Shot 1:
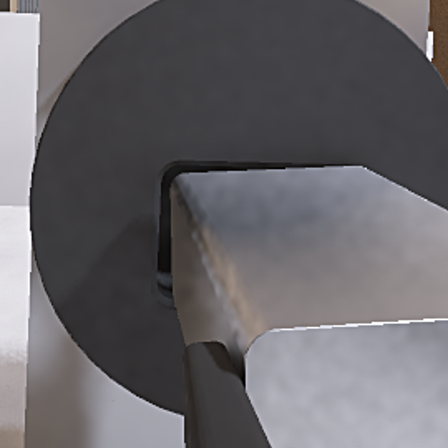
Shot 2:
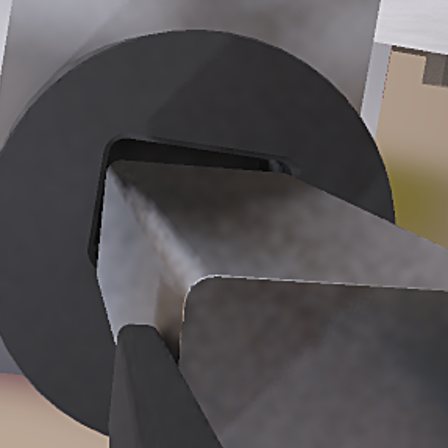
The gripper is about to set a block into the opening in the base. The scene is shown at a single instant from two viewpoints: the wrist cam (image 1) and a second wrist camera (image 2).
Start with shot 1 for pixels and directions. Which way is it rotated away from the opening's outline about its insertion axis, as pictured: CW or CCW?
CCW

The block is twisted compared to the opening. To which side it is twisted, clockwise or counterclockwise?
Counterclockwise

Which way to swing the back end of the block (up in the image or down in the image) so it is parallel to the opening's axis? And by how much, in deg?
0.0 deg

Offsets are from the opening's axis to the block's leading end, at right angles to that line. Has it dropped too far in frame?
No

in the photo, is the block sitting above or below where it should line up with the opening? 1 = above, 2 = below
1
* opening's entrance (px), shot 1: [261, 236]
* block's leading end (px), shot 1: [272, 235]
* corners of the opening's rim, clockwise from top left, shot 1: [162, 166], [363, 171], [355, 304], [156, 303]
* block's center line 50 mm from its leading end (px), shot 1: [377, 362]
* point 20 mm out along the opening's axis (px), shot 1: [288, 272]
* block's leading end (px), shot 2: [196, 229]
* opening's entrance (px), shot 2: [196, 214]
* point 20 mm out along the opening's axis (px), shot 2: [223, 241]
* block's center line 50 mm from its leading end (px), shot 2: [296, 336]
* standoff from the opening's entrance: 5 mm
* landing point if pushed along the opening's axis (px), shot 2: [190, 222]
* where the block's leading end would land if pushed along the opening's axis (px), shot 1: [266, 227]

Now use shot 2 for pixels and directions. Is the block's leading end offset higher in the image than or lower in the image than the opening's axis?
lower

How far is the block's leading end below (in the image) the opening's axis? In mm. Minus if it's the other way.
2
